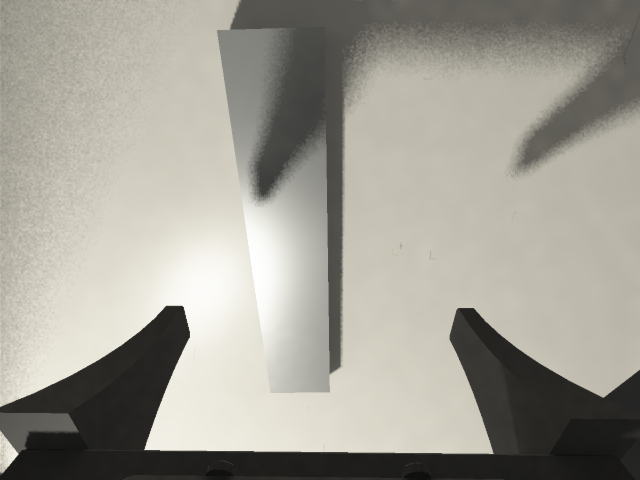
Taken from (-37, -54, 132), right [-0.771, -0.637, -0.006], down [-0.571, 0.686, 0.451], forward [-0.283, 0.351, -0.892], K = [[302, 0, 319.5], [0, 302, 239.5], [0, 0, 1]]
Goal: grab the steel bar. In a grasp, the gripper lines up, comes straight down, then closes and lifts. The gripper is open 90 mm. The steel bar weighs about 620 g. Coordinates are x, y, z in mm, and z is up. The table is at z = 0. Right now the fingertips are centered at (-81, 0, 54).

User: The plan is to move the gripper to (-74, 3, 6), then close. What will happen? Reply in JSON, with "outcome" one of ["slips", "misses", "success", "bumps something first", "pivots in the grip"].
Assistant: {"outcome": "success"}

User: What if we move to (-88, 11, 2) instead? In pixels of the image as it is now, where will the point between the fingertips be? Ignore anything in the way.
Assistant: (317, 270)

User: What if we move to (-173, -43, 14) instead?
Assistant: (520, 306)
